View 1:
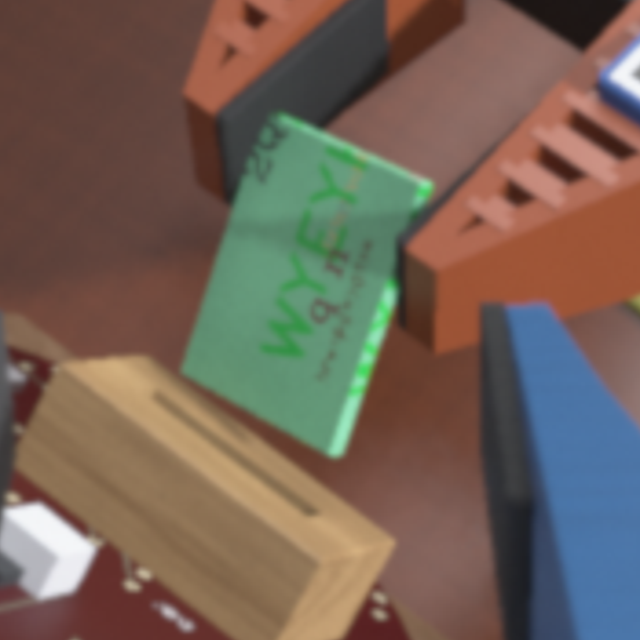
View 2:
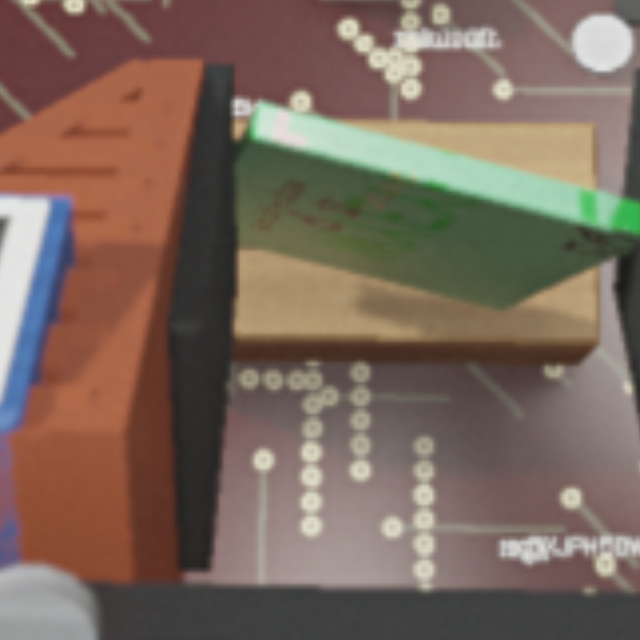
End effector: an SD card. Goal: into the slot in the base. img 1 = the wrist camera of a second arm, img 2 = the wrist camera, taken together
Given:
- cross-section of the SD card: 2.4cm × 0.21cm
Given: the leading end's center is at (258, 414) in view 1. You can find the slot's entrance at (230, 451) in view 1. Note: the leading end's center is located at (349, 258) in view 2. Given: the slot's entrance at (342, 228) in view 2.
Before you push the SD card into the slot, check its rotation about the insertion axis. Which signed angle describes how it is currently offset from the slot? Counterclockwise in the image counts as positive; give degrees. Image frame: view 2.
-12°
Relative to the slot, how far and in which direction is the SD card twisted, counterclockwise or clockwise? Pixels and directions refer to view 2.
It's twisted 12° clockwise.
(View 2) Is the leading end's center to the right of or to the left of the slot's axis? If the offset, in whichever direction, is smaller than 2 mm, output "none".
none
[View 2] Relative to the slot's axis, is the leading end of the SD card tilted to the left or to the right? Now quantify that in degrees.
11° left
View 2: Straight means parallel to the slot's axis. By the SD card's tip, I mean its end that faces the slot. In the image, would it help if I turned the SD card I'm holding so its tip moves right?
Yes
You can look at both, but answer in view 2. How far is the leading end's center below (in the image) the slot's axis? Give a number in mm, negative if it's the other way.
3.1
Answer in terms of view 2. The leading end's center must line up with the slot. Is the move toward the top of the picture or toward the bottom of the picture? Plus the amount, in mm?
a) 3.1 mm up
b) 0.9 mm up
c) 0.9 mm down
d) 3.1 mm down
a
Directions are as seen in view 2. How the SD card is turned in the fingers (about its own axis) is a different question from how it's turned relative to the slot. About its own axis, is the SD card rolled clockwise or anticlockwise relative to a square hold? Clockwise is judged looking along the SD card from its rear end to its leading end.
Clockwise
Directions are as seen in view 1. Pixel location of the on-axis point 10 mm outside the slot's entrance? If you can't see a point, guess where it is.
(270, 377)
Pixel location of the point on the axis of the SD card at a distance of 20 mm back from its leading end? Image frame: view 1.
(313, 248)
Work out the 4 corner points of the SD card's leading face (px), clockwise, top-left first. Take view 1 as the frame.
(180, 373), (192, 374), (340, 456), (328, 456)
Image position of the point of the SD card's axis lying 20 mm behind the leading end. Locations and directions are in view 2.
(411, 209)
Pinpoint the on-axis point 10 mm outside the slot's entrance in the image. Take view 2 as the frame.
(342, 201)
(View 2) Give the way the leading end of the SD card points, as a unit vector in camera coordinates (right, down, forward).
[-0.16, 0.19, 0.97]
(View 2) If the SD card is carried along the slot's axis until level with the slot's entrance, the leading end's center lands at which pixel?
(348, 269)
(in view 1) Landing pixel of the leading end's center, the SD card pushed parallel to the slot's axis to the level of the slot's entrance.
(241, 446)
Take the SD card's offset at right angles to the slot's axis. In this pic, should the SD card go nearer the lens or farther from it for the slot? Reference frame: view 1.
Nearer
